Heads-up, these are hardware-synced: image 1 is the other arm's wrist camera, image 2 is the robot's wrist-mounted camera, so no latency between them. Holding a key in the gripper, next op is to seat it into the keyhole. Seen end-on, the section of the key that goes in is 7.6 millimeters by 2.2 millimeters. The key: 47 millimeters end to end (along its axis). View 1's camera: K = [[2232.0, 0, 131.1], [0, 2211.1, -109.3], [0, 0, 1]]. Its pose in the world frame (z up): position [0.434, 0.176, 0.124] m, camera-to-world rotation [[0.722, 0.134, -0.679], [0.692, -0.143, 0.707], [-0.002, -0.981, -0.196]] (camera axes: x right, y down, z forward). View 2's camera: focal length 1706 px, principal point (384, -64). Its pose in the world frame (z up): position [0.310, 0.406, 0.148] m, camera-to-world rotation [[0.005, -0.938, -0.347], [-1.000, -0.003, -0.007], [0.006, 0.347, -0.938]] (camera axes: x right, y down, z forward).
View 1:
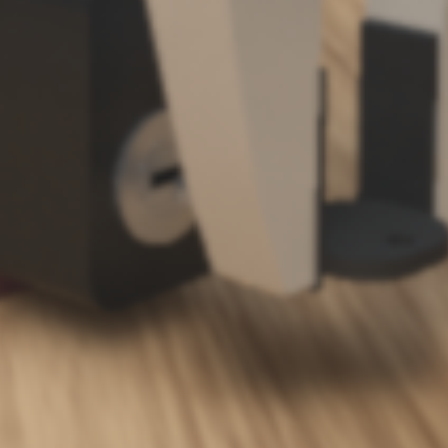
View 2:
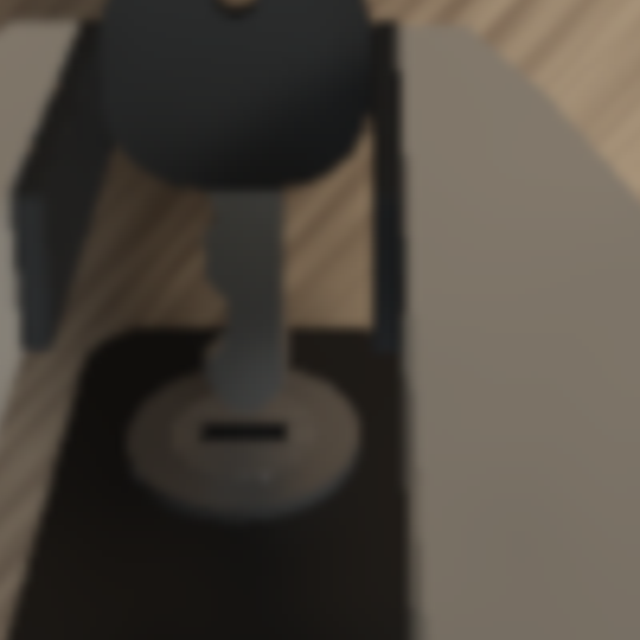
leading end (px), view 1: (179, 184)
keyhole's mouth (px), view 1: (168, 175)
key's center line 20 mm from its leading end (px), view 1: (279, 214)
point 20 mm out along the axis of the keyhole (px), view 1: (267, 205)
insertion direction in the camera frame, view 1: [-0.72, -0.13, 0.68]
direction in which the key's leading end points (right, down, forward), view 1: [-0.72, -0.13, 0.68]
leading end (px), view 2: (247, 405)
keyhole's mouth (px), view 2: (243, 432)
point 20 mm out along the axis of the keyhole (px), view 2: (238, 247)
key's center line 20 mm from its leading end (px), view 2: (242, 218)
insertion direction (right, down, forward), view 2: [-0.01, 0.94, 0.35]
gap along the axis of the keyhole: 3 mm
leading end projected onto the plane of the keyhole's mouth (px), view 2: (247, 427)
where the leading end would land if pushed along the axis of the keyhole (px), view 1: (167, 180)

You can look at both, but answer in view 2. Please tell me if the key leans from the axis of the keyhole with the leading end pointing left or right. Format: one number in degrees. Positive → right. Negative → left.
0.0

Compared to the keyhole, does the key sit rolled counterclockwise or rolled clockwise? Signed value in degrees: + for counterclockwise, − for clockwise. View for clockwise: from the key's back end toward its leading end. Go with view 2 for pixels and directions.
0.0

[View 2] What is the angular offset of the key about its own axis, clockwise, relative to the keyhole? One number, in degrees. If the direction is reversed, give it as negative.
0.0

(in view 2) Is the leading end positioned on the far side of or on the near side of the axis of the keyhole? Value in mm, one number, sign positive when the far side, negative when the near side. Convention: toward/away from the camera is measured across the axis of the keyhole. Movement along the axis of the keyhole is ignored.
1
